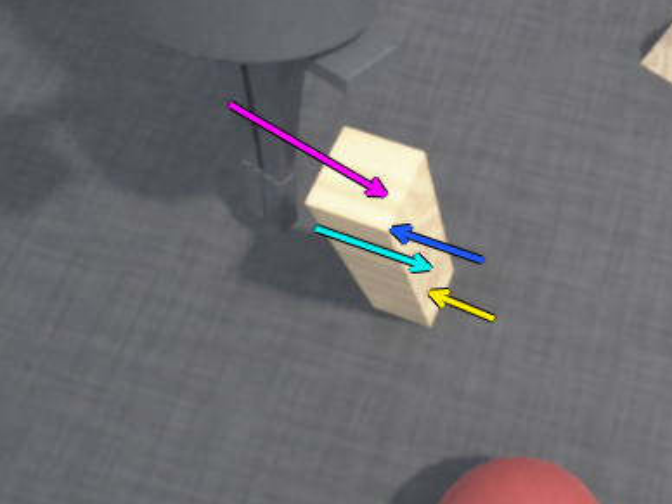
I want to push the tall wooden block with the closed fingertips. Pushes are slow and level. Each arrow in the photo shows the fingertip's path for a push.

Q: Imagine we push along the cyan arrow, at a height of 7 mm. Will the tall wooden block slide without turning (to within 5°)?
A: No.

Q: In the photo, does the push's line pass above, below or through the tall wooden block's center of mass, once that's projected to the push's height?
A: Above it

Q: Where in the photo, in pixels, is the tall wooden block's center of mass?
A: (394, 244)

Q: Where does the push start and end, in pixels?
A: From (317, 228) to (427, 267)
